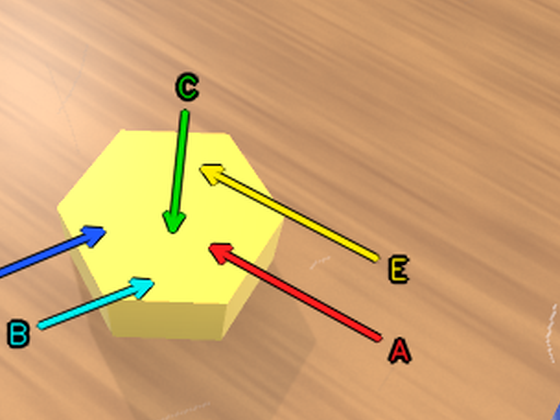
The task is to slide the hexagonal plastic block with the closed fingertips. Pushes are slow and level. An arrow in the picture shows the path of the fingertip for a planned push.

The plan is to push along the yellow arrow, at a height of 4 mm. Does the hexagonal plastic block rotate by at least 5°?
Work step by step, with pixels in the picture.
The push goes from (375, 258) to (204, 169).
In the picture, it goes mostly left.
The center of mass is at (170, 235). Projected to the push's height, it's at (170, 248).
The push's line passes above the center of mass.
Pushing left, above the center of mass, turns it counterclockwise.
Answer: Yes
